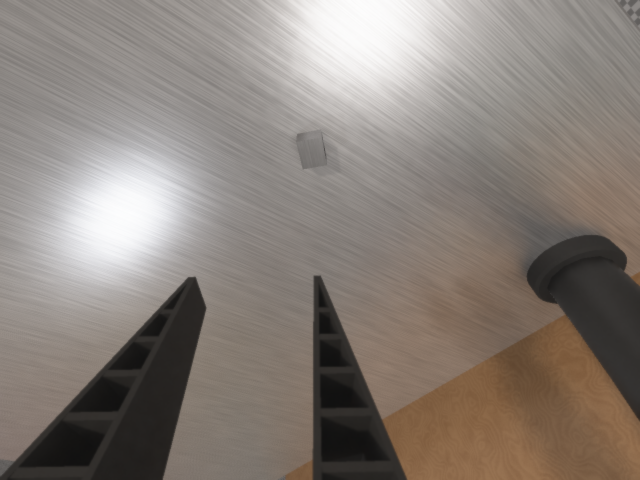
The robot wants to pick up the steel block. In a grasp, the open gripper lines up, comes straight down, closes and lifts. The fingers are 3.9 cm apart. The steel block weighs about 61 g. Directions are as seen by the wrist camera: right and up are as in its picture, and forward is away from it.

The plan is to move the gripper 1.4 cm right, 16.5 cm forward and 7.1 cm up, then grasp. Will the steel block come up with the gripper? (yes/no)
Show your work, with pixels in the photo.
Open fingertips: (288, 178) and (333, 178)
Their height above the table: 0.8 cm
Way in: clear.
Between the pads: nothing. They close 0.5 cm to the side of it.
Answer: no
